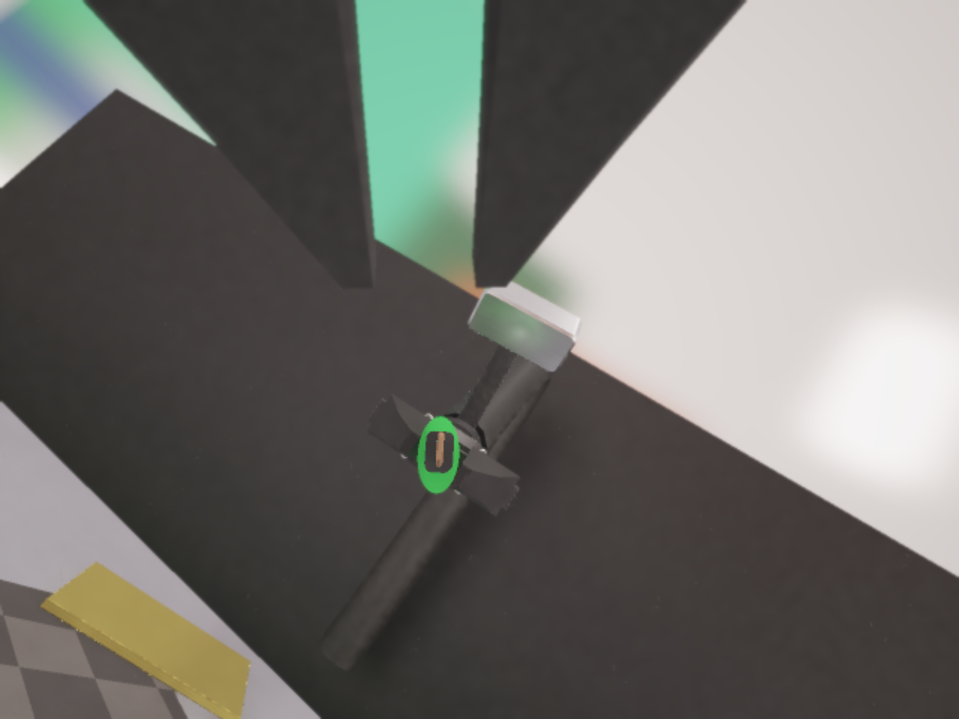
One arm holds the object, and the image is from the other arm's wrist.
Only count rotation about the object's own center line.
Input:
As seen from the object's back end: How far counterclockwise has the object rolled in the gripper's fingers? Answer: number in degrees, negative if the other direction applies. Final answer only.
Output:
-29
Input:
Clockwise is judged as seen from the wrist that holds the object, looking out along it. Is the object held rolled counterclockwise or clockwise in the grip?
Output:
clockwise
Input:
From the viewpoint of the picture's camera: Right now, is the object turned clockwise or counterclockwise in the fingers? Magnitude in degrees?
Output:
counterclockwise, 29 deg
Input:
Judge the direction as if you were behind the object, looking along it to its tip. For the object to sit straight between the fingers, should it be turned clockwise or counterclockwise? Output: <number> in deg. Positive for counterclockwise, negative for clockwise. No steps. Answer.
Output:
29
